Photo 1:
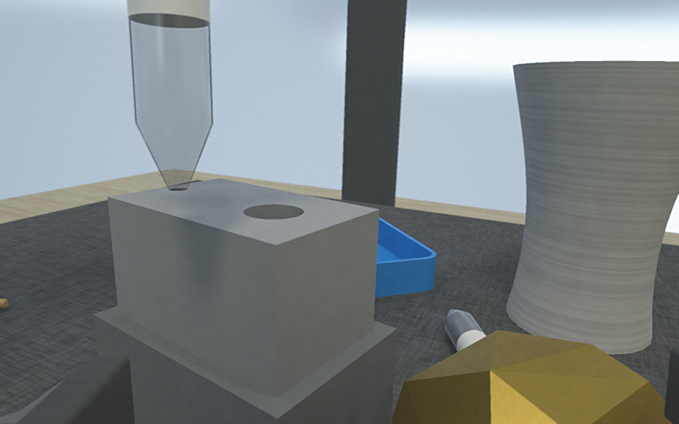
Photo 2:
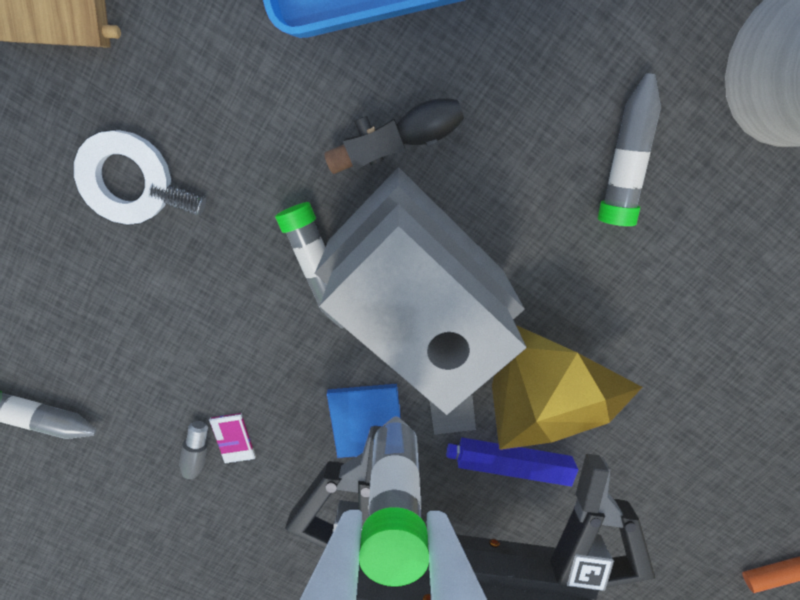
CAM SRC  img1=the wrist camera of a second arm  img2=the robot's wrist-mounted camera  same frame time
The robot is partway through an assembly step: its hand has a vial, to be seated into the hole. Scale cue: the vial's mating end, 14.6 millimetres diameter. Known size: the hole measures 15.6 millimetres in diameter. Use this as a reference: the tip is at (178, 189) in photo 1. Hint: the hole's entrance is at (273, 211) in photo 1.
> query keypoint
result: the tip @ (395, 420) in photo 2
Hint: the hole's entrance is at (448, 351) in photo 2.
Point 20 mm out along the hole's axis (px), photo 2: (453, 378)
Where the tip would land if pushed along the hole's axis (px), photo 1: (181, 239)
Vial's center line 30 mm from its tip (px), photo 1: (170, 32)
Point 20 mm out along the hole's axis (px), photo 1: (273, 133)
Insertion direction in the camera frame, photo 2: [0.01, -0.37, 0.93]
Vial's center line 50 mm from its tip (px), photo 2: (394, 516)

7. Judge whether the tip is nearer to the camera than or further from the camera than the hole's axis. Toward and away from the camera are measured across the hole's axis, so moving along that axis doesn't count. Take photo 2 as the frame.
Further

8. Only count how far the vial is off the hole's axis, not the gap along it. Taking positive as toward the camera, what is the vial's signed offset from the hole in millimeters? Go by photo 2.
-21.2 mm

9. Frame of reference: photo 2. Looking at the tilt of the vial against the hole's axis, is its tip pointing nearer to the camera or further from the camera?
Further
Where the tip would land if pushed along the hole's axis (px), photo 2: (396, 404)

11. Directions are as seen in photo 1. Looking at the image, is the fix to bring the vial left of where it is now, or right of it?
The fix is to bring it right.

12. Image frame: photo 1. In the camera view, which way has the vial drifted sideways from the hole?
To the left
